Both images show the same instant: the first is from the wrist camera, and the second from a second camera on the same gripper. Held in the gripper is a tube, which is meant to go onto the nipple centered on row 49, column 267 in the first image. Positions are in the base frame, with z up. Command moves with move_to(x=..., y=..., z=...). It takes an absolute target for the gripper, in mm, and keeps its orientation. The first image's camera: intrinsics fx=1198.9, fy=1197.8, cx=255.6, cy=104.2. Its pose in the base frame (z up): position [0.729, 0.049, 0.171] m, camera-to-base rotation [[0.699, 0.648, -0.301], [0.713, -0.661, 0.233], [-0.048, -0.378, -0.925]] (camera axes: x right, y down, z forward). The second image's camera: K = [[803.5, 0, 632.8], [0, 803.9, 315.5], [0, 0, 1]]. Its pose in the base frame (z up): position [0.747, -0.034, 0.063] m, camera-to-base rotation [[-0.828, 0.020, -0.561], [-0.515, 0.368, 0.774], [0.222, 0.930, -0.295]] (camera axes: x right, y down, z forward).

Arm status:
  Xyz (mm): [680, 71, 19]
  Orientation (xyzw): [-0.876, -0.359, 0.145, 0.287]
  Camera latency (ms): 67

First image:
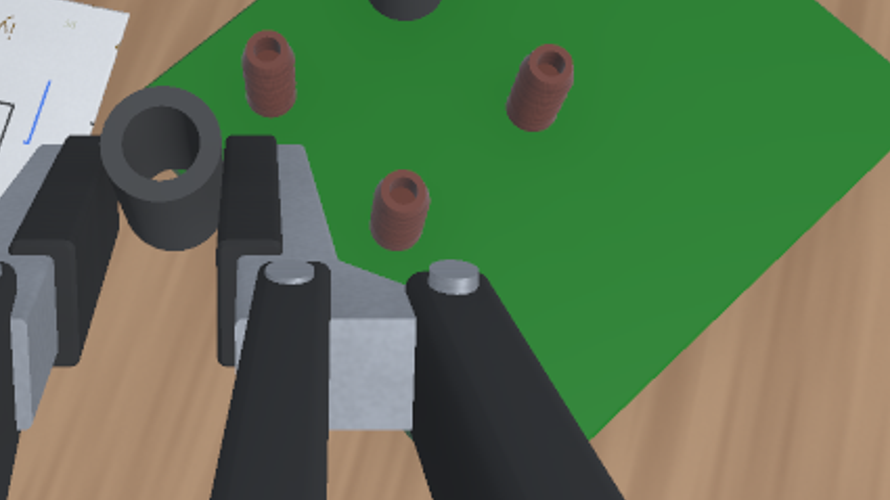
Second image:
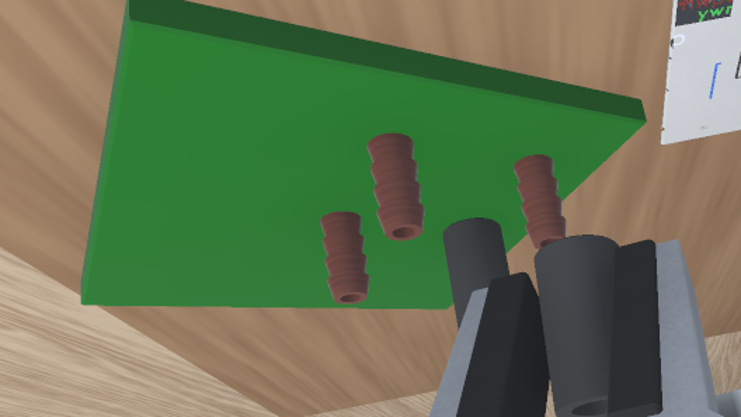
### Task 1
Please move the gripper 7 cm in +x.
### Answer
move_to(x=750, y=71, z=19)
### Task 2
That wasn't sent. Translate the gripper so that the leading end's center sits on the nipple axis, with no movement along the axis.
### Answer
move_to(x=666, y=101, z=19)
